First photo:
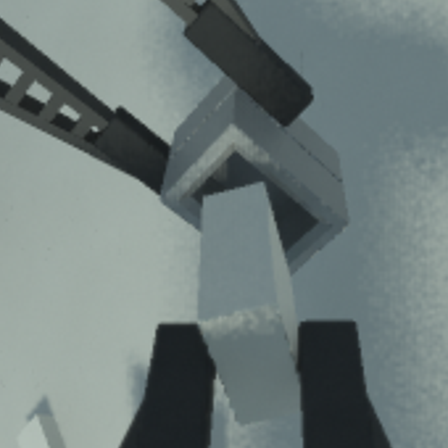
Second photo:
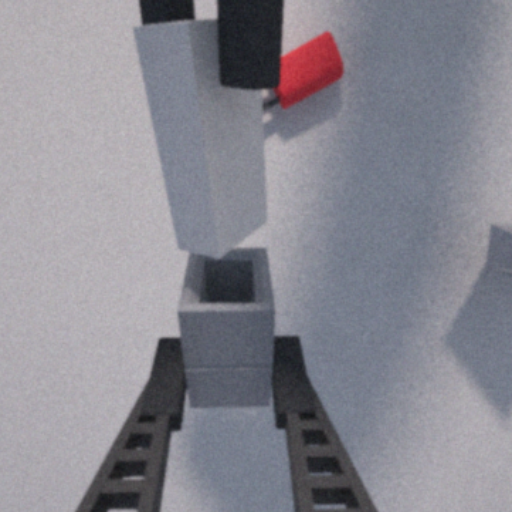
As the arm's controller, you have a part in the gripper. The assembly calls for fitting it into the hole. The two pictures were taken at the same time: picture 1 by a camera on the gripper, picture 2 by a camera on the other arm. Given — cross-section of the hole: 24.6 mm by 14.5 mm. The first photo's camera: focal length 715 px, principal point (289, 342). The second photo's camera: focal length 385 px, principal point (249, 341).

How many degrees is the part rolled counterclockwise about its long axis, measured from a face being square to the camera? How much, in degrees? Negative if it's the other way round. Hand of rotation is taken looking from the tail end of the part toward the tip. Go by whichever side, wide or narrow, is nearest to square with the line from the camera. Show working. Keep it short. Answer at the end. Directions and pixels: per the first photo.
Across its tip, its midline runs from (219, 245) to (277, 231)
Square to the camera, that would run from (218, 239) to (278, 236)
So it's rolled about 12° counterclockwise
Final answer: 12
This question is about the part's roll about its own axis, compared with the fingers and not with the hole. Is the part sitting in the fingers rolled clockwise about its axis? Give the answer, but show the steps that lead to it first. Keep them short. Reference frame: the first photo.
Across its tip, its midline runs from (219, 245) to (277, 231)
Square in the fingers, that would run from (218, 239) to (278, 237)
So it's rolled about 13° counterclockwise
Final answer: No
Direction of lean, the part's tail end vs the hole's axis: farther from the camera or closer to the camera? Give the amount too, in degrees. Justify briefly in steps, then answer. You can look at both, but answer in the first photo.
If it were straight, the part would be seen about 33° from end-on
It's seen about 29° from end-on
Its tail end leans 33 - 29 = 4° closer to the camera, so its tip points farther from the camera
Final answer: 4 degrees closer
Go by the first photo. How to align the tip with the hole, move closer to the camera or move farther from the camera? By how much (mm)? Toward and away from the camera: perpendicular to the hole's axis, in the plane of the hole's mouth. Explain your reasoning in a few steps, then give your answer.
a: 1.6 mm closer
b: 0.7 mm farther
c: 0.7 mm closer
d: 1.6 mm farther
The first photo: tip at (248, 238), hole at (255, 213)
The second photo: tip at (225, 235), hole at (227, 274)
Let g be the gap along the axis, d the offset away from the first photo's camera, and s the offset to the right in the first photo
s ≈ -1.4 mm
In the first photo it looks 4.8 mm out along the axis: 0.51 g + 0.86 d + 0.01 s = 4.8
In the second photo it looks 9.6 mm out along the axis: 0.87 g + 0.3 d + 0.38 s = 9.6
Solving: g = 12.2 mm, d = -1.6 mm
Final answer: d
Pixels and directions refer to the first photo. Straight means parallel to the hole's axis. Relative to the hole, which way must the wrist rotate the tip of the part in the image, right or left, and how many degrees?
Right, 3 degrees
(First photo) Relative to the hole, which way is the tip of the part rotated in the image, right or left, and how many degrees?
Left, 3 degrees
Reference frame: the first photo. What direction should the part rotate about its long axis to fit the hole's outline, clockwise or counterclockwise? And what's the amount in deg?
33 degrees counterclockwise
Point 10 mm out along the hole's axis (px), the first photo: (255, 239)
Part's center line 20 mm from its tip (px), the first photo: (251, 293)
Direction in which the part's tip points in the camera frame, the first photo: [-0.08, -0.60, 0.79]
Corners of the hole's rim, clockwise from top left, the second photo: (203, 254), (252, 253), (256, 298), (197, 299)
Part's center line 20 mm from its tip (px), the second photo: (214, 148)
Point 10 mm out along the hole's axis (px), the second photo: (226, 239)
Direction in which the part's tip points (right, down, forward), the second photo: [0.07, 0.77, 0.63]
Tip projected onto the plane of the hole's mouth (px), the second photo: (226, 278)
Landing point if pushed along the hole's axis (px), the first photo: (249, 207)
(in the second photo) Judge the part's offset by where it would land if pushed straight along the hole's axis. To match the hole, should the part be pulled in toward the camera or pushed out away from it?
Pushed out
